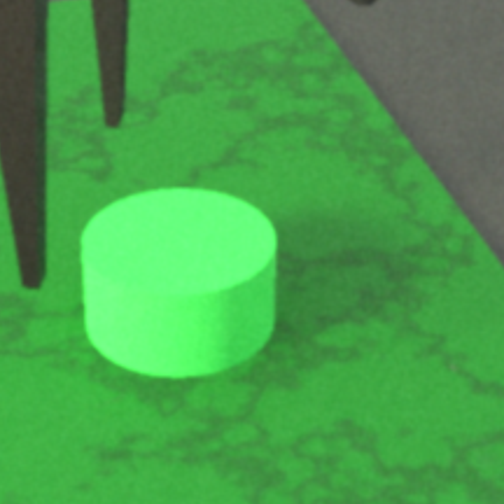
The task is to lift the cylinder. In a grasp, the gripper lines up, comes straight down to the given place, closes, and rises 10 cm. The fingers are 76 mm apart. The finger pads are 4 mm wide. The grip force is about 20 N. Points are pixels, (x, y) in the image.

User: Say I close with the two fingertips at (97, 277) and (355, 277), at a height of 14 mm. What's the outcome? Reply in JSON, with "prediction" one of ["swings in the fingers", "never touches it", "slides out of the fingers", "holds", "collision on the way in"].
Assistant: {"prediction": "collision on the way in"}
